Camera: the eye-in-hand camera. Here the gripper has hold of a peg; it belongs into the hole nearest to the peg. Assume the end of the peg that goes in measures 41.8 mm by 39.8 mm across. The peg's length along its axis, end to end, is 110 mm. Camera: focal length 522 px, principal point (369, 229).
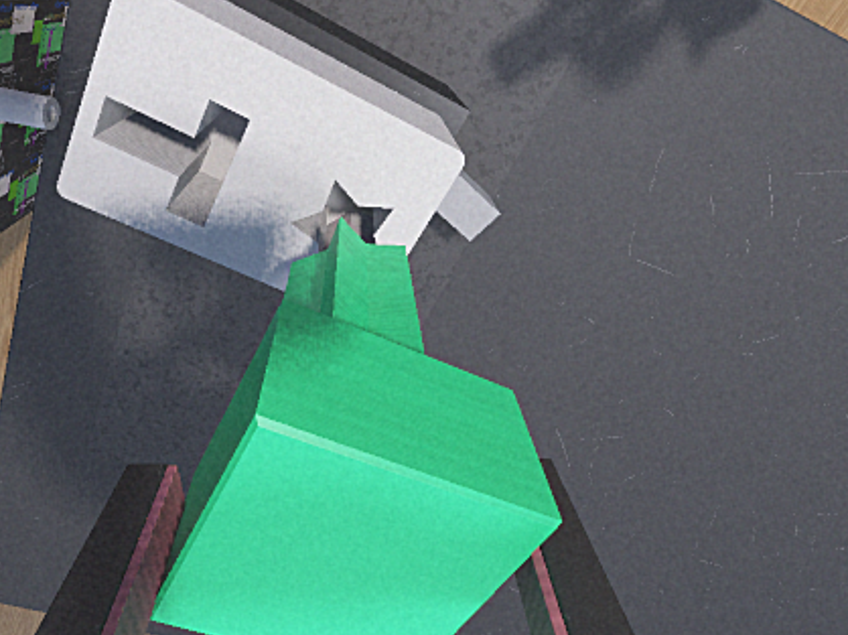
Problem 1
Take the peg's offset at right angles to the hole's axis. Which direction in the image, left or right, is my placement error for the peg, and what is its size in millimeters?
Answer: Right, 3 mm

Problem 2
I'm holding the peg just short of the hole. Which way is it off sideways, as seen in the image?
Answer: Right.

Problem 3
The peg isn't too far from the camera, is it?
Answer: Yes, it is.

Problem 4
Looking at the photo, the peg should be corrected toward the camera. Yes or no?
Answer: Yes

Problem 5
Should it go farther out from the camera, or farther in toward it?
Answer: Farther in toward the camera, 3 mm.
